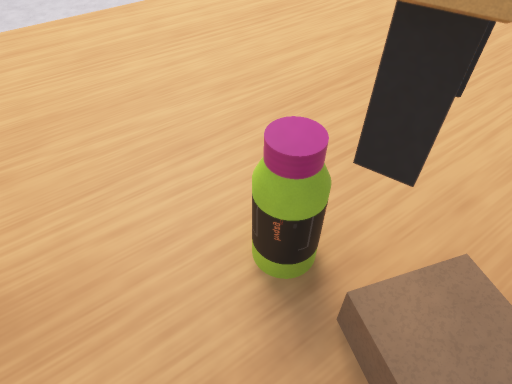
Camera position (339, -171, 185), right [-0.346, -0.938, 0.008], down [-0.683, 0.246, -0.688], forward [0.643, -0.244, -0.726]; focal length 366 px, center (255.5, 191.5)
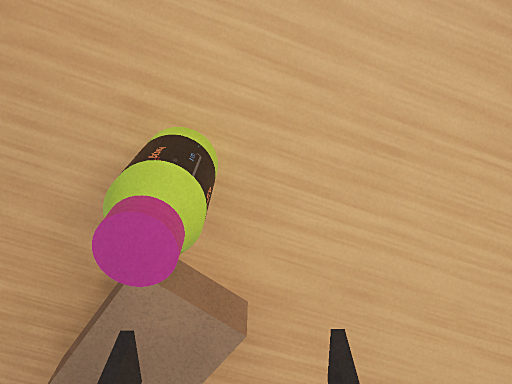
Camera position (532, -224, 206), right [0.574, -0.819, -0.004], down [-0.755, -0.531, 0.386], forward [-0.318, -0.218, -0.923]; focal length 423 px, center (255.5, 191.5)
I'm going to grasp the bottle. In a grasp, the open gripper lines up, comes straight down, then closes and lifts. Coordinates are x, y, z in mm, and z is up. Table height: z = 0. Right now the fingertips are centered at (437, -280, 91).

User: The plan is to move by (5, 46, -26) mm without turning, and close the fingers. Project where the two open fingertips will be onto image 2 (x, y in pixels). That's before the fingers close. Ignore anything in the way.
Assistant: (58, 241) and (233, 240)

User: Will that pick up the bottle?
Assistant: Yes

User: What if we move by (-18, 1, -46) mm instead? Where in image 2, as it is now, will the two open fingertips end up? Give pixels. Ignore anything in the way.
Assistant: (144, 304) and (287, 302)

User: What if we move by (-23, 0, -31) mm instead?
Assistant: (131, 335) and (284, 334)

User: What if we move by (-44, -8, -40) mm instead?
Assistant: (130, 357) and (271, 356)

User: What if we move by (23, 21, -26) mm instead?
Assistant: (137, 240) and (312, 238)

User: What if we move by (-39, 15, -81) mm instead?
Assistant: (118, 277) and (239, 276)
